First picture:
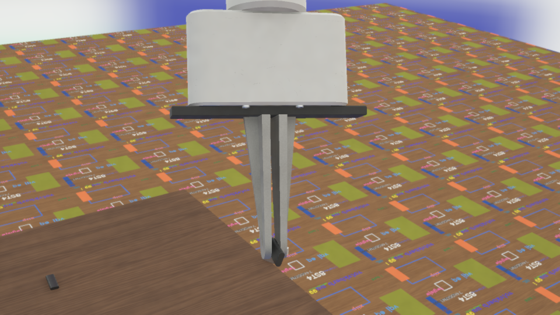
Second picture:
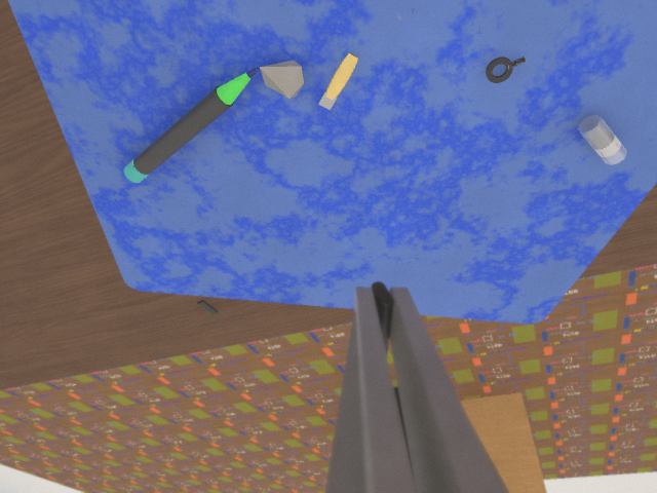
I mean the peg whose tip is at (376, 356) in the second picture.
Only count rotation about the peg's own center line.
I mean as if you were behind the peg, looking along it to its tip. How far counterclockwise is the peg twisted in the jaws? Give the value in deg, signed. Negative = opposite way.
18

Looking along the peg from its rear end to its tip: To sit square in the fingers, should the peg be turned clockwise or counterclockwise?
Clockwise

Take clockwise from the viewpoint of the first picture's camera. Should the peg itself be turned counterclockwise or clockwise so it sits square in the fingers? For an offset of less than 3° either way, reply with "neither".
Counterclockwise
